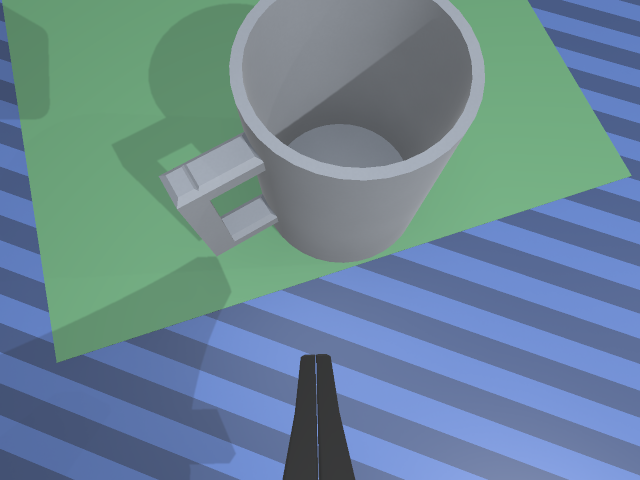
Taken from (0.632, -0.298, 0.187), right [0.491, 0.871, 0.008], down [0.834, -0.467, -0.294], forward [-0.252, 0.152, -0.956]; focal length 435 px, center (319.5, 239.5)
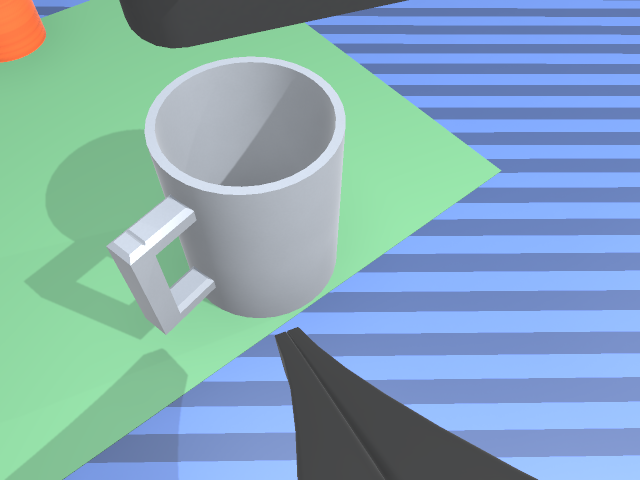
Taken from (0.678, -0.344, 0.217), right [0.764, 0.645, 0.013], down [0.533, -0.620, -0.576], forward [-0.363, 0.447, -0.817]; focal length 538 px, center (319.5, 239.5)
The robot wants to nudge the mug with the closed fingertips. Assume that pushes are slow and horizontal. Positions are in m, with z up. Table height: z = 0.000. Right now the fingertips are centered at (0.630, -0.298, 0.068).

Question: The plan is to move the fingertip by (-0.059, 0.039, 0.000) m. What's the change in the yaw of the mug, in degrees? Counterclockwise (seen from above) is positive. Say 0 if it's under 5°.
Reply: 0

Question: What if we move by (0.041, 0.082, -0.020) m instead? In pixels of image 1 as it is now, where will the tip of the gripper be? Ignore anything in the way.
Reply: (612, 351)

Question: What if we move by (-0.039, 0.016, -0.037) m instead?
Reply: (301, 250)
